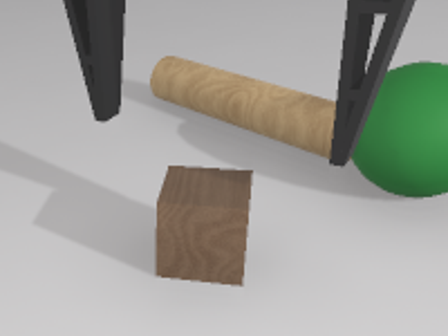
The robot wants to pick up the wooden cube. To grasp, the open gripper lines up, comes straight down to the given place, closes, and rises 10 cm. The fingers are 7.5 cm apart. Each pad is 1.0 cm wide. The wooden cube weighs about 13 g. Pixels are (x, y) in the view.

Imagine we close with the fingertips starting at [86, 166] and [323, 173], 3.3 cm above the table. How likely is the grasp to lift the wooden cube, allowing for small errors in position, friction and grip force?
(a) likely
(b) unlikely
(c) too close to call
b
